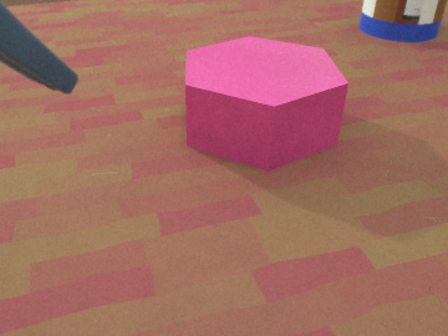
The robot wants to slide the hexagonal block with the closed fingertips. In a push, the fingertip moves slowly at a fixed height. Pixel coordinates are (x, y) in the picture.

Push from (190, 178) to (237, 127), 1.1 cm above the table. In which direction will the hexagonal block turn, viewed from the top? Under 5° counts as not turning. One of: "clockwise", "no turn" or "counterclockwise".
no turn
